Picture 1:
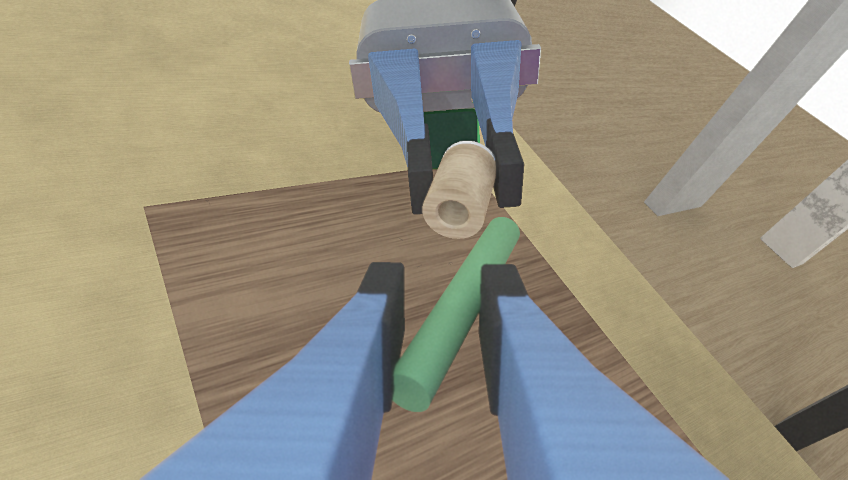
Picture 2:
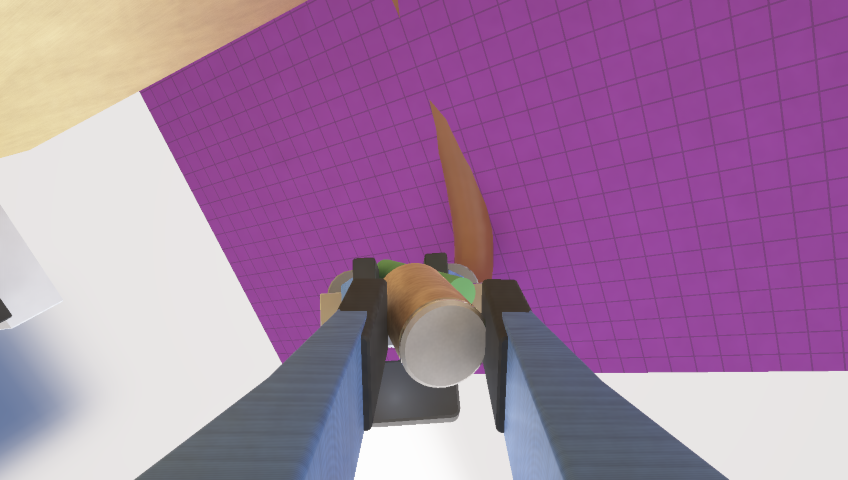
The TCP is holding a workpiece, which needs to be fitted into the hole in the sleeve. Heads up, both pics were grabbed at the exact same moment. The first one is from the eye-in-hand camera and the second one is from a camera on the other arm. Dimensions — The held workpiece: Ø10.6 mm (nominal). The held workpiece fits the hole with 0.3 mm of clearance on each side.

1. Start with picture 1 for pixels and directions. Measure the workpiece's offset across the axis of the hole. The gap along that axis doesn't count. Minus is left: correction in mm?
-18.0 mm
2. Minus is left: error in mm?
18.0 mm
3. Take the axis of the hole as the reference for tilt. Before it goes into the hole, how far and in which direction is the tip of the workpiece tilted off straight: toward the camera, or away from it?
7.7° away from the camera
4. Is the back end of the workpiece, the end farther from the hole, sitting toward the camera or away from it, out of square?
Toward the camera
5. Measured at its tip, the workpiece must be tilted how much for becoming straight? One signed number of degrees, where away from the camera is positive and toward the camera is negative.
-7.7°
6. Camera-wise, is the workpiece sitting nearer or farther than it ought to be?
nearer
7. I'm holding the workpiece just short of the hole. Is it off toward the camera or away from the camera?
It's off toward the camera.
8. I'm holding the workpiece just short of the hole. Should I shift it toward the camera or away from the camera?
I should shift it away from the camera.
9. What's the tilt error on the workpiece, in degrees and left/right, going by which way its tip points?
10.9° right
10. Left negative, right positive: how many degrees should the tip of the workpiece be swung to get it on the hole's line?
-10.9°
